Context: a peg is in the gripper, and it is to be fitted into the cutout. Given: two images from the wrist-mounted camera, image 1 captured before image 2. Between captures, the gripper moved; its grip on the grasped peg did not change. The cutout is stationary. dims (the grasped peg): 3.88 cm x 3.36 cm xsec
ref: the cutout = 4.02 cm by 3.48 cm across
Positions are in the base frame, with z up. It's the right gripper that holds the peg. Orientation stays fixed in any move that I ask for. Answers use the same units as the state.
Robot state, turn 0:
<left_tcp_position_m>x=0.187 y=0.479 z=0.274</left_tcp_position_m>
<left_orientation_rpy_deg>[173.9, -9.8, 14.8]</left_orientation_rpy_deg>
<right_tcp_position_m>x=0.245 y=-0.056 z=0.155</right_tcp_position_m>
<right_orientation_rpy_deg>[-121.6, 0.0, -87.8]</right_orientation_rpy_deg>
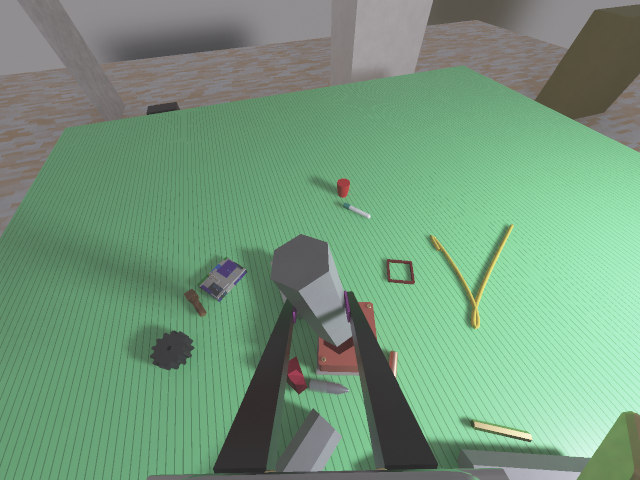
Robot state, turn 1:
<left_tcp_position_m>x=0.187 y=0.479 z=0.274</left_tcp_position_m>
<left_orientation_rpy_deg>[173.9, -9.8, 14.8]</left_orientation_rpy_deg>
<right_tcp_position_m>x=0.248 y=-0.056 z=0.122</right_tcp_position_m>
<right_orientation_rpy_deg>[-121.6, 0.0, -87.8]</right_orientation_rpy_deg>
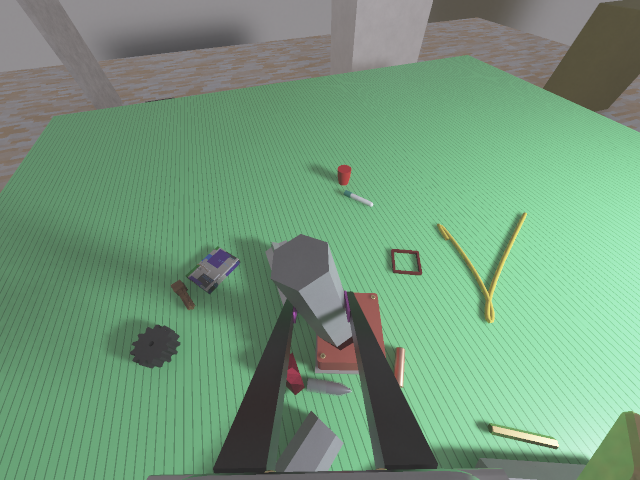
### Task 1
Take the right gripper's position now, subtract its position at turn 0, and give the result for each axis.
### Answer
x=0.003 y=0.000 z=-0.033

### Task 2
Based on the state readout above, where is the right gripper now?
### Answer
x=0.248 y=-0.056 z=0.122

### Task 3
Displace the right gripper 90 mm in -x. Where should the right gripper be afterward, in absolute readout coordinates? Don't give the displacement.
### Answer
x=0.158 y=-0.056 z=0.122

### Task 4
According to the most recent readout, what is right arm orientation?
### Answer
[-121.6, 0.0, -87.8]
